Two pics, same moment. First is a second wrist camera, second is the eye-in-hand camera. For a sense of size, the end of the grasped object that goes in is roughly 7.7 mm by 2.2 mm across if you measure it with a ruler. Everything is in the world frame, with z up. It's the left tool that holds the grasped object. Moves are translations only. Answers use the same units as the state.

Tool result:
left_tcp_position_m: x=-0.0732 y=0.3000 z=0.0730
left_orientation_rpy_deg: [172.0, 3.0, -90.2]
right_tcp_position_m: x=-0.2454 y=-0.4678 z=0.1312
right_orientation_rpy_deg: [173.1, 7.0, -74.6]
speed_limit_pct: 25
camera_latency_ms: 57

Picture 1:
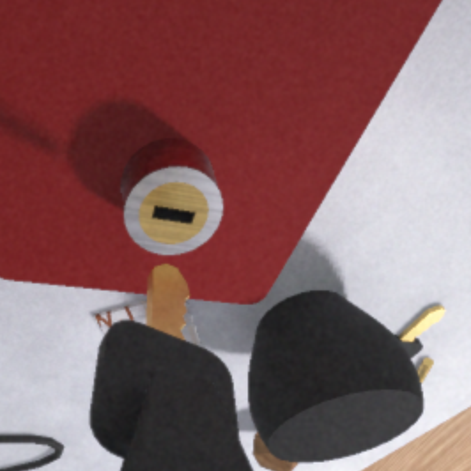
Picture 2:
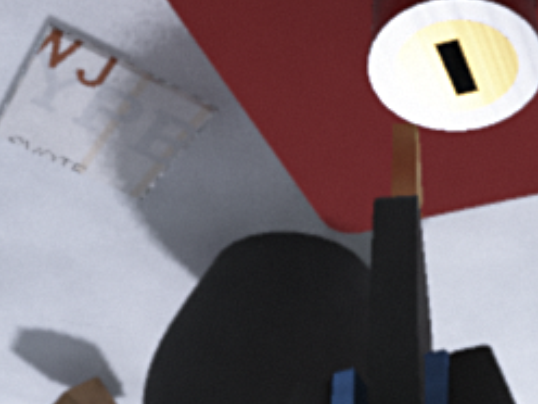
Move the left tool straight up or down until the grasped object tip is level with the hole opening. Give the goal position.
x=-0.0732 y=0.3000 z=0.0633

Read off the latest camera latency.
57 ms
